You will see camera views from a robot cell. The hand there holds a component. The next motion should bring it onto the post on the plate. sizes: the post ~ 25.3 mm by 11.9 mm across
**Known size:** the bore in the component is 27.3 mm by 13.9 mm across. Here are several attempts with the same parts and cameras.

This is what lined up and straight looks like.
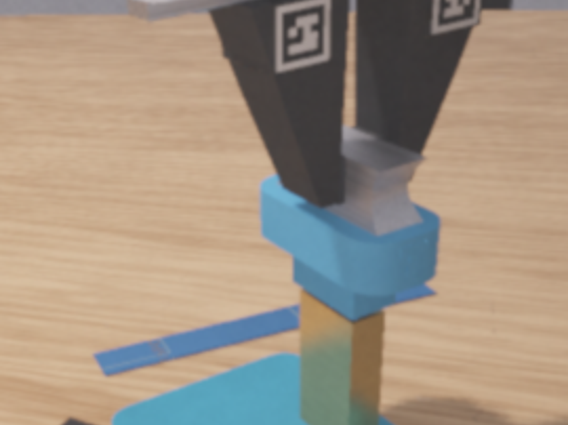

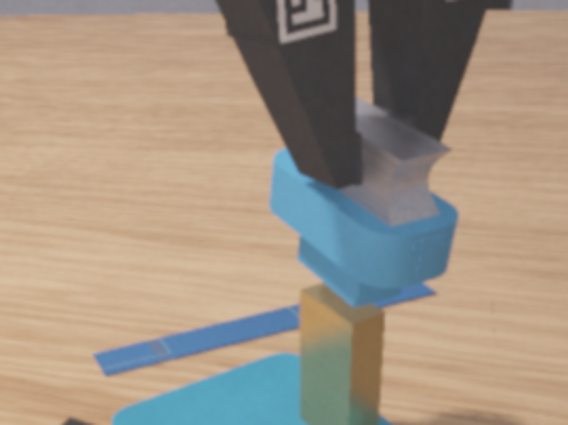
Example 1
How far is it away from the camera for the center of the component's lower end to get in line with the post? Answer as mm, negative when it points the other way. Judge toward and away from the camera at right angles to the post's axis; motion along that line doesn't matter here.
6.2
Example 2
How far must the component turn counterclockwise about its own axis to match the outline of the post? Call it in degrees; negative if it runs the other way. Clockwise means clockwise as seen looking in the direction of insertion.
2
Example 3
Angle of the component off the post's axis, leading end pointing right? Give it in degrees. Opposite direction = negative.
-5
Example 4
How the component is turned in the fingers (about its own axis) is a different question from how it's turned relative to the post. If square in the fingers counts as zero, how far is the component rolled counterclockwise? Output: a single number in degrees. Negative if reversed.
-1
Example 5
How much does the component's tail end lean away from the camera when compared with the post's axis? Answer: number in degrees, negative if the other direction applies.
-3
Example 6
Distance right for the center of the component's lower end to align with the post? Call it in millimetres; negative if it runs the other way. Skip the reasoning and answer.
-1.3
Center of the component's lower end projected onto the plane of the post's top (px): (345, 311)

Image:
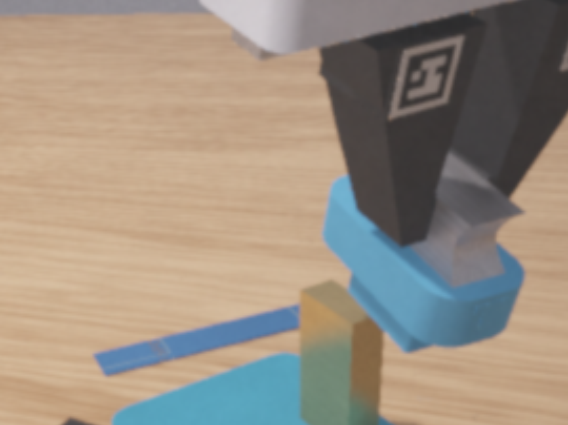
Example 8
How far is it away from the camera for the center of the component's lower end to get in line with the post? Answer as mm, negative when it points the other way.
15.9
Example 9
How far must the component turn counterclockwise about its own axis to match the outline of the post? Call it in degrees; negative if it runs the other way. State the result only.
5
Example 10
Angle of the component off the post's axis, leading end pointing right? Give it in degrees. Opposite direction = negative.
-8
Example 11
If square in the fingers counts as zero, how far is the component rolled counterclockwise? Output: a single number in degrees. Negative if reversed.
-5
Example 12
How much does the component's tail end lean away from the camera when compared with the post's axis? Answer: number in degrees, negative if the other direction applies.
-10
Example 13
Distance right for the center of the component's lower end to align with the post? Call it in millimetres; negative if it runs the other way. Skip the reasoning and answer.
-16.1
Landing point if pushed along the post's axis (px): (397, 330)

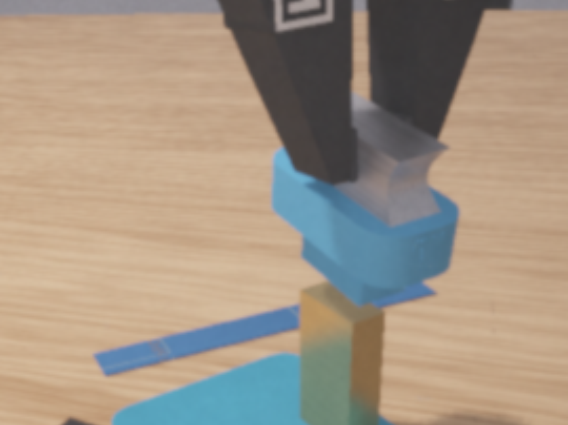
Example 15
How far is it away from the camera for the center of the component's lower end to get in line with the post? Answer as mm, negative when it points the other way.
6.1
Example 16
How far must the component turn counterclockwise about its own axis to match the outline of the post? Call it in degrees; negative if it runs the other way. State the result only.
3
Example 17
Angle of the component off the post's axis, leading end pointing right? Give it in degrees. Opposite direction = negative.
-3
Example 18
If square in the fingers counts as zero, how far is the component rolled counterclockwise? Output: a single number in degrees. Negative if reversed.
0
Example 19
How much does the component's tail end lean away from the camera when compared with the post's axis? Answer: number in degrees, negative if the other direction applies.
-6
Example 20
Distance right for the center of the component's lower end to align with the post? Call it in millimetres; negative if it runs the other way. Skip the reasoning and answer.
-2.5
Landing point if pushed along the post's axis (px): (349, 310)

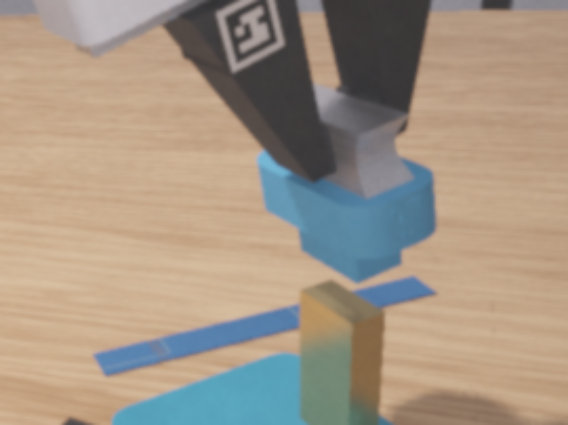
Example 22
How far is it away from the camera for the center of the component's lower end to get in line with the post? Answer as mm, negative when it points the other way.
-3.9
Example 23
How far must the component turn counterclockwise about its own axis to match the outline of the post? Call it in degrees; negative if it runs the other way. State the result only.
3
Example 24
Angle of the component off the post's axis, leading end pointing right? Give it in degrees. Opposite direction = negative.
8
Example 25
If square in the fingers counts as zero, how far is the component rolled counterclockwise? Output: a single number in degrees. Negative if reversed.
-1
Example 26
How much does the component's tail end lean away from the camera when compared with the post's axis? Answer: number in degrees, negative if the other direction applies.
-3
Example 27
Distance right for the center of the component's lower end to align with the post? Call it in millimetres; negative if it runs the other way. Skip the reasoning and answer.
-2.0
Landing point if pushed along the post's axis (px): (348, 294)

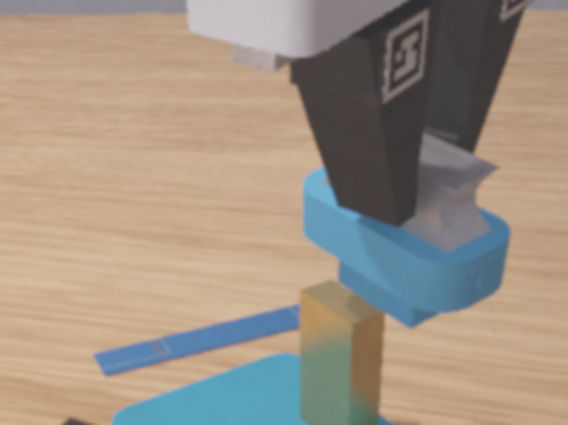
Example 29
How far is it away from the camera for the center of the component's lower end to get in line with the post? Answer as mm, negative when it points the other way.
9.4
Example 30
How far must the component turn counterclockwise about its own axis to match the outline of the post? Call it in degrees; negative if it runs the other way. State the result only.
-5
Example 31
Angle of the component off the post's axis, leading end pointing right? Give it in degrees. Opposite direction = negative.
-1
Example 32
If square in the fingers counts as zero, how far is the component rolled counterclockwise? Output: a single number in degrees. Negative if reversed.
-14
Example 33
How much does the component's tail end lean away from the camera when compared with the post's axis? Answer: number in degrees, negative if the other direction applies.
-8
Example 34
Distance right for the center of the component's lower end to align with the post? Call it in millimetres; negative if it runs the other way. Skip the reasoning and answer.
-14.3
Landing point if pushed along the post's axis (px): (391, 318)

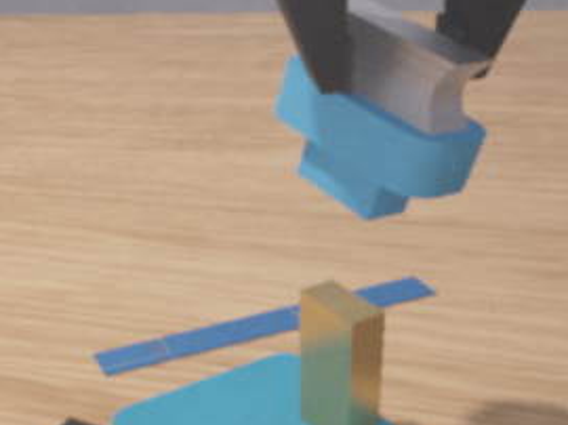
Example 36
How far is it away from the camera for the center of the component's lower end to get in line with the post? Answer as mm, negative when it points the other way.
-2.2
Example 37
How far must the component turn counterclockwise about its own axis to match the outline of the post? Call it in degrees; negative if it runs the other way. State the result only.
-8
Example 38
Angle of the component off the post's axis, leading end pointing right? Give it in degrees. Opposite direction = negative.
-15
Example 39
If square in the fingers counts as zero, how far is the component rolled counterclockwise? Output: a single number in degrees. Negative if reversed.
31
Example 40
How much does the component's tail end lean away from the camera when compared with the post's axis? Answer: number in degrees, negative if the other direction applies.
-2
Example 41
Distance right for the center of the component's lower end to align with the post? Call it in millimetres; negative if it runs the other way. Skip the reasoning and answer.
-1.1
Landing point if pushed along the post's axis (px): (345, 297)

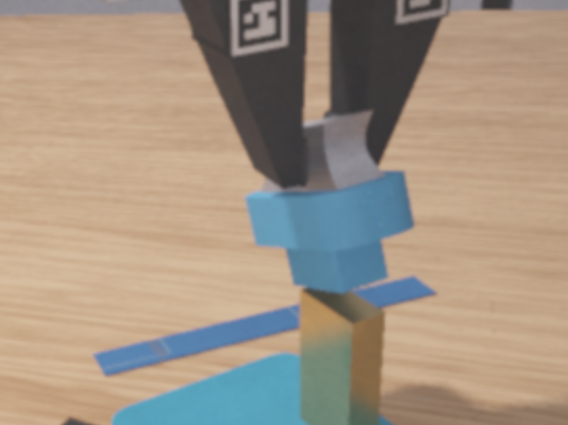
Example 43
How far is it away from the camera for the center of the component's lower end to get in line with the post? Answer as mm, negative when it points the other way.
0.3
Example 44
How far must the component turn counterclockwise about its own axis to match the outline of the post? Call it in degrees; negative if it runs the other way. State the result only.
5
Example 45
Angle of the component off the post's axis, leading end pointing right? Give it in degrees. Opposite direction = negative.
13
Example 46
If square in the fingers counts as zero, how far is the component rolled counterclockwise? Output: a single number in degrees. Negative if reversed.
1
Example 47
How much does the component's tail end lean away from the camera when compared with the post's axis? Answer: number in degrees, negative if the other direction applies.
16
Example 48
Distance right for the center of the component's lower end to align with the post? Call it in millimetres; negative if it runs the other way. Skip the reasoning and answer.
0.9
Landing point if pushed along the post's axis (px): (338, 301)
